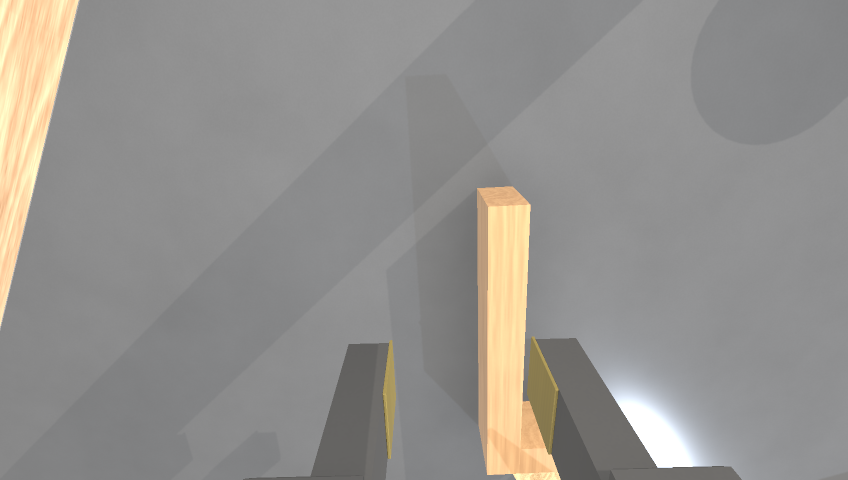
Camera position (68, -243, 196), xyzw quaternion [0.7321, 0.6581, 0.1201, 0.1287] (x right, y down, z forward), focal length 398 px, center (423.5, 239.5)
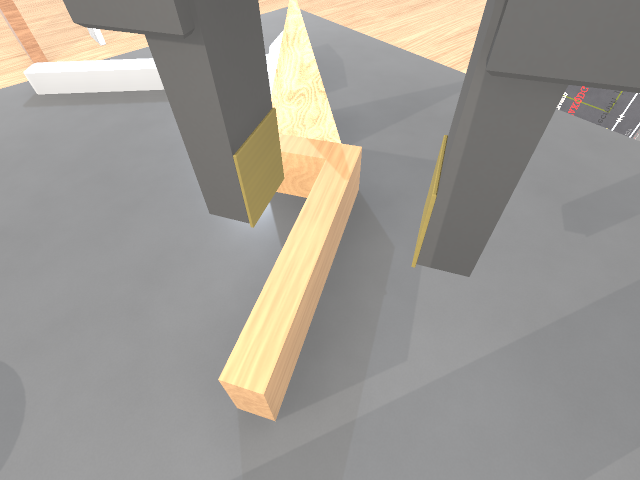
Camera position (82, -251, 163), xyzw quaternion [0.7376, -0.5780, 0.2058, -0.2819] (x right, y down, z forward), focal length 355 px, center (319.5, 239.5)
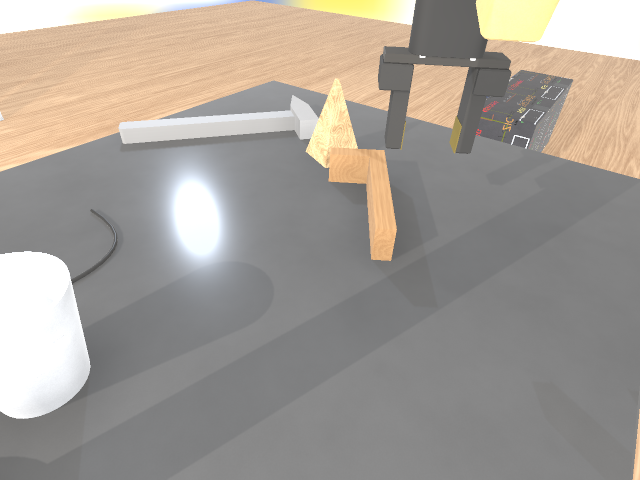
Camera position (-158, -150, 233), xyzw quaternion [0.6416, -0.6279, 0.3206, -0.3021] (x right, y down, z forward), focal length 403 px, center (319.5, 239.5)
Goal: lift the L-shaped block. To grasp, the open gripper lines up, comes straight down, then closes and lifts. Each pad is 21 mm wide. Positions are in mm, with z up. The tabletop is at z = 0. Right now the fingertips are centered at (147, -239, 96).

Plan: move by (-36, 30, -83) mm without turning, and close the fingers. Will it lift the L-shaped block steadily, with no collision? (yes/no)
yes

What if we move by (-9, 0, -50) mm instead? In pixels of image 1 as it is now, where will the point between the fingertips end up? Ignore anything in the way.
(448, 272)
